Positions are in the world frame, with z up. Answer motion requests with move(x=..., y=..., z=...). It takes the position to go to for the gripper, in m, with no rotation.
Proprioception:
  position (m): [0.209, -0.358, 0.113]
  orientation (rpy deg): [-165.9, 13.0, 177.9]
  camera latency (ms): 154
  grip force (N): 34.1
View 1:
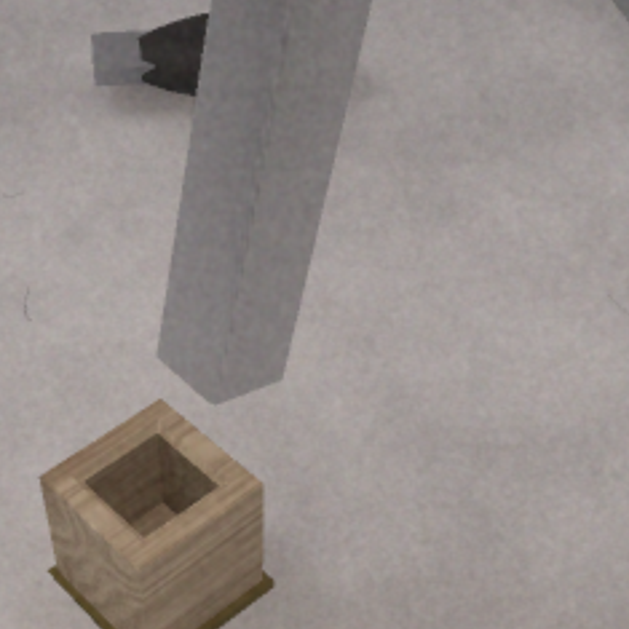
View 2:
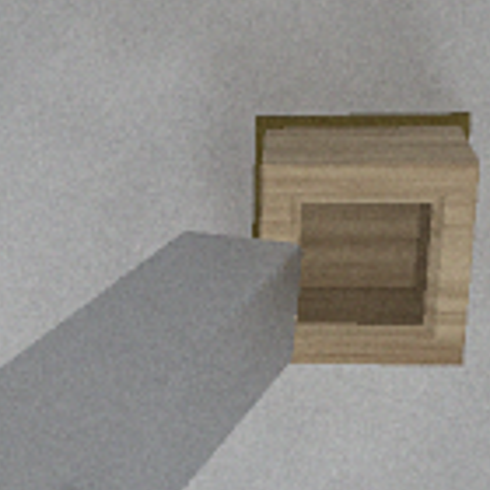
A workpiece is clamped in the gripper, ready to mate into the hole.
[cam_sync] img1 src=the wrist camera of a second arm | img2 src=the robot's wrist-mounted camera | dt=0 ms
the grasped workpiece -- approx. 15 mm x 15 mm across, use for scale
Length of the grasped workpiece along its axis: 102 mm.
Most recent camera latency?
154 ms
